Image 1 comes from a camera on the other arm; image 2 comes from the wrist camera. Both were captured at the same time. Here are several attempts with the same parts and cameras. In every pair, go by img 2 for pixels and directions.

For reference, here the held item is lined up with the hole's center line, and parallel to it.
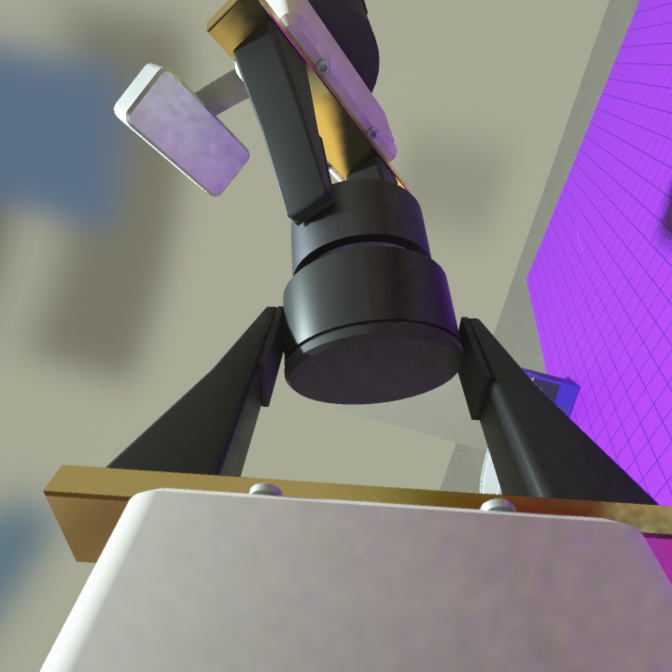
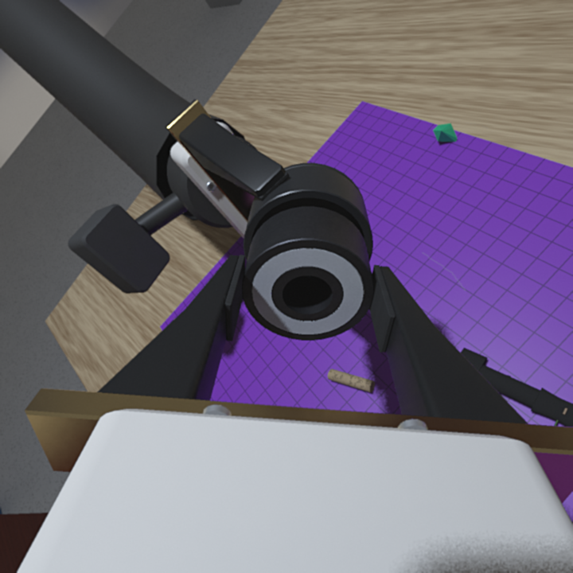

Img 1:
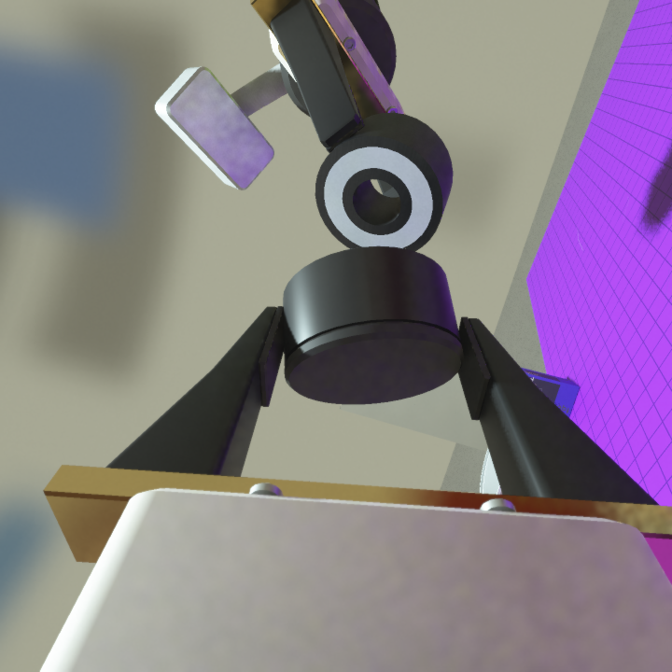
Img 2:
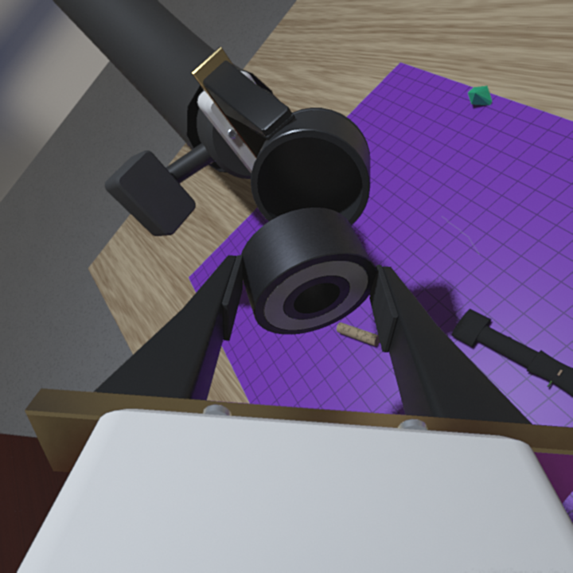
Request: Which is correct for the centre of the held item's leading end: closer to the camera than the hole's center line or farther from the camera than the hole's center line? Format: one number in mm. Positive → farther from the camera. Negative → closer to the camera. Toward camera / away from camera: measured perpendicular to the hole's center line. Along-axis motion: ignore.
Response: 7.7

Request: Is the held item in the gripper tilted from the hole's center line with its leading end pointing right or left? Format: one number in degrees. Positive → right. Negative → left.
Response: -28

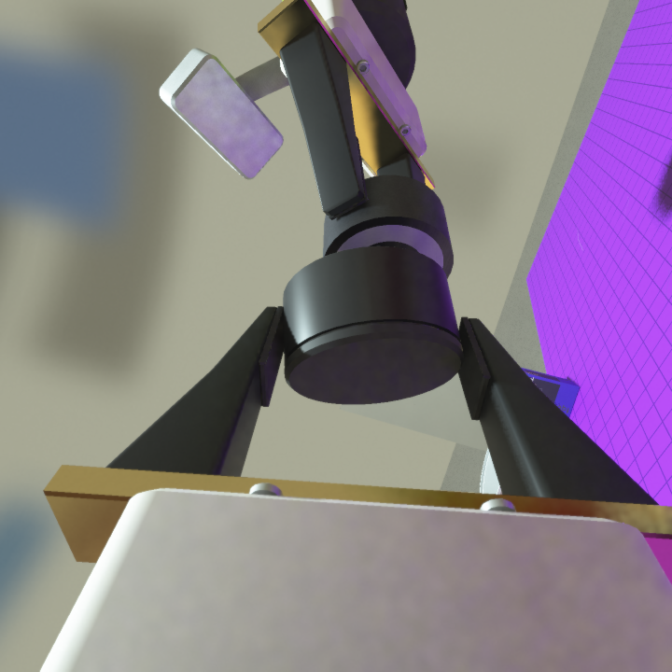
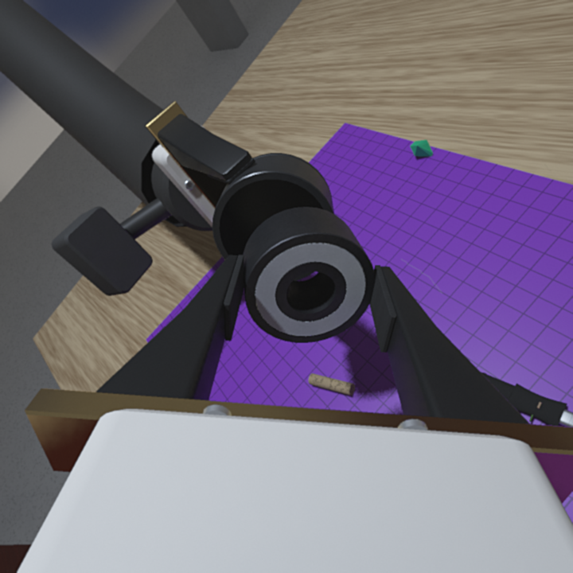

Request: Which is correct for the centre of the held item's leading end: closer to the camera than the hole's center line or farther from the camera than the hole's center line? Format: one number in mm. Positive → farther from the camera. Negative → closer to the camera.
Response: 3.4

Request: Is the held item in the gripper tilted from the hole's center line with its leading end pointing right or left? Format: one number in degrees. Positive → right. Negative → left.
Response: -10

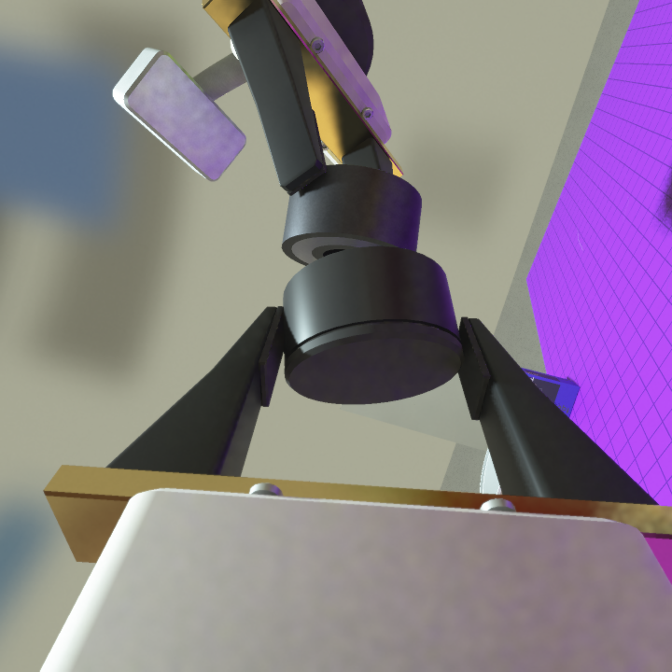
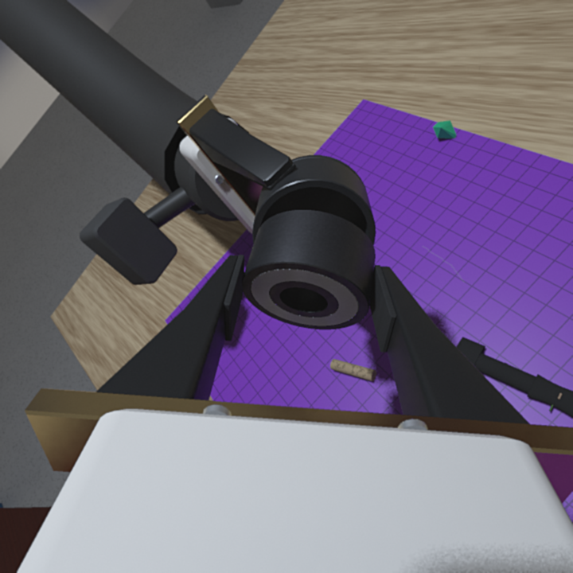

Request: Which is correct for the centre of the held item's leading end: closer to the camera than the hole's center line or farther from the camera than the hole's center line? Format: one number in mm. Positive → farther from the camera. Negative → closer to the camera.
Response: -4.2

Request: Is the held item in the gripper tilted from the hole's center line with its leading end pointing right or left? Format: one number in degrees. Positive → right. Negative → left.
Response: 11
